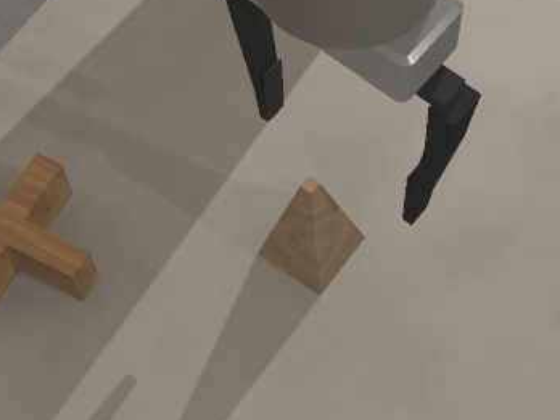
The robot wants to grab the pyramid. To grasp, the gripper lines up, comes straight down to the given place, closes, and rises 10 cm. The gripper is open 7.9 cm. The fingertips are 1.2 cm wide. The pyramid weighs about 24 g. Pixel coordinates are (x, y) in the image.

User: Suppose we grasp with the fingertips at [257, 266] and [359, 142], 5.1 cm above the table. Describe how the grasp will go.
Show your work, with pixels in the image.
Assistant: Way in: clear.
The fingers overlap it by 1.8 cm from their tips.
Width at the pads: 1.4 cm
Once gripped, the pads press on it about 15° from head-on.
Weight: about 24 g
Center of mass: [311, 228], 0.0 cm horizontally from the middle of where it's gripped
The pads can hold that.
Answer: It's held firmly, and lifts cleanly.
